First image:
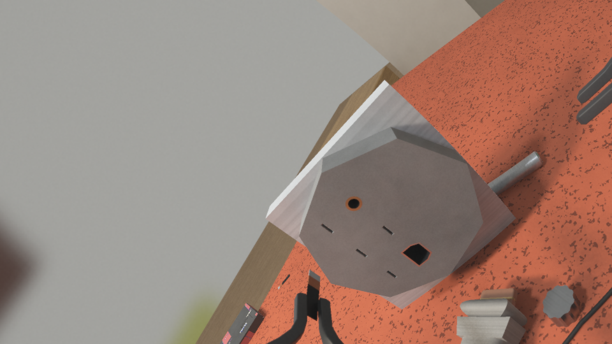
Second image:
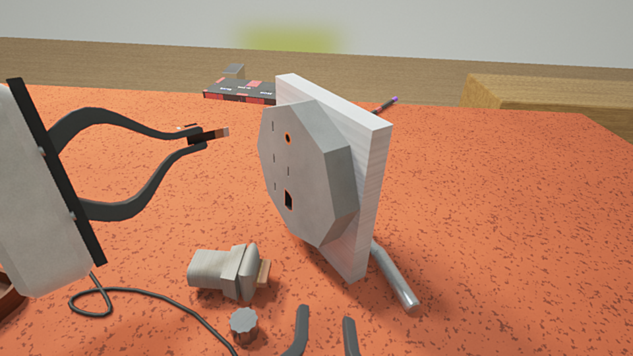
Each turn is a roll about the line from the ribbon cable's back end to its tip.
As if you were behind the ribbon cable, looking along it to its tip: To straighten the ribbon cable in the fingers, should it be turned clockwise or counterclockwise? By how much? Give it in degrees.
21° counterclockwise
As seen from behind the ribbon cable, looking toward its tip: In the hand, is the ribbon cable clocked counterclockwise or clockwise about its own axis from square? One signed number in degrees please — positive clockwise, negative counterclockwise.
+21
